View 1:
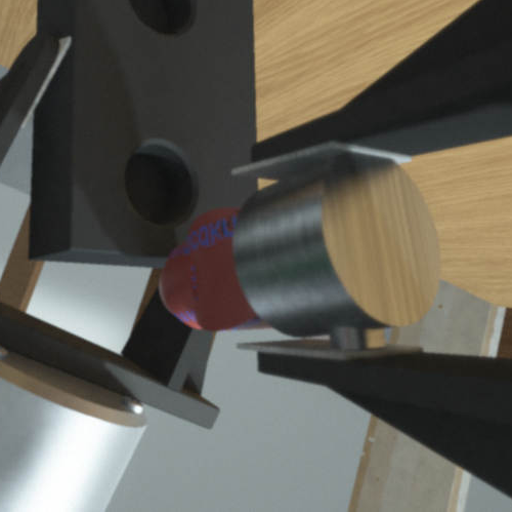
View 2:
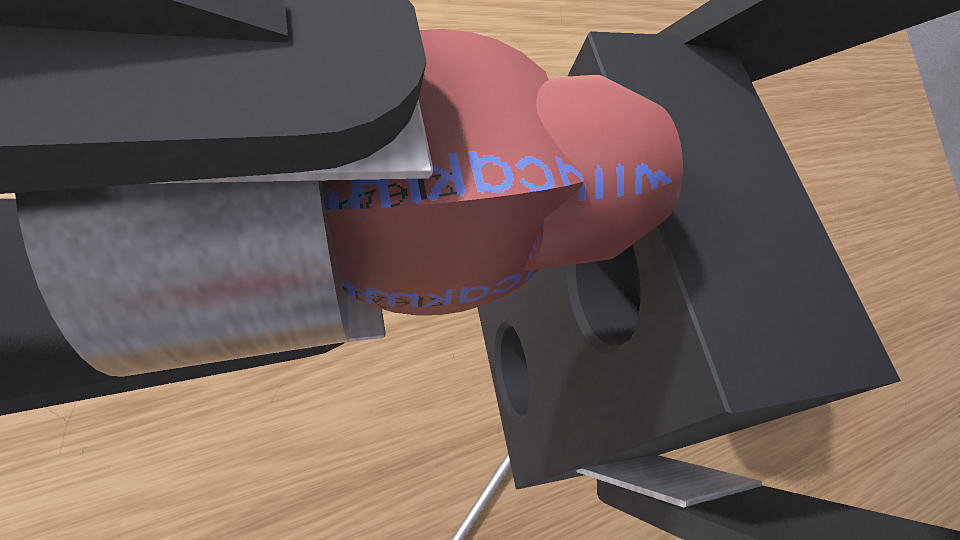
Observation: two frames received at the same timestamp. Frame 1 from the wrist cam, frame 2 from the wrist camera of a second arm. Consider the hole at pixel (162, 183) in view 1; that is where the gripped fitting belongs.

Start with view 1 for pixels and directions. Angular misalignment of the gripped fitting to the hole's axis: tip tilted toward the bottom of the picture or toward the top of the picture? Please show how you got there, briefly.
Tip at [183, 288]
30 mm back along its center line: [293, 259]
If it were straight, that would be at [296, 279]
The difference has a component of 20.1 px toward the top of the picture
At about 6.43 px/mm, that's 20.1 / 6.43 = 3.1 mm
Its rear end leans asin(3.1 / 30) = 6° that way, so its tip points toward the bottom of the picture
Final answer: down

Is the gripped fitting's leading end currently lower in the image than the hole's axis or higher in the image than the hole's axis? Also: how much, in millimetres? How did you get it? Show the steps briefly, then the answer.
Tip at [183, 288], hole at [162, 183]
Gap along the axis ≈ 3.6 mm
Pushed straight in, it lands at [172, 289]
Its miss has a component of 106.2 px toward the bottom of the picture
Scale that way ≈ 4.89 px/mm
Offset = 106.2 / 4.89 = 21.7 mm
Final answer: 21.7 mm lower

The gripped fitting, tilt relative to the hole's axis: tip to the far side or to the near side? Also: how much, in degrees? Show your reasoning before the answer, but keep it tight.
If it were straight, the gripped fitting would be seen about 36° from end-on
It's seen about 37° from end-on
Its rear end leans 37 - 36 = 1° to the far side, so its tip points to the near side
Final answer: 1° to the near side
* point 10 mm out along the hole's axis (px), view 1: [191, 173]
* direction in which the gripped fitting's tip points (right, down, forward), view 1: [-0.53, 0.24, 0.81]
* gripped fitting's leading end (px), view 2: [650, 164]
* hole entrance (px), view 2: [599, 280]
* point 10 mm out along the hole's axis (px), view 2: [526, 287]
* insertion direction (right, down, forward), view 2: [0.95, -0.08, 0.30]
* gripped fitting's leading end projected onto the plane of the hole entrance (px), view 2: [682, 163]
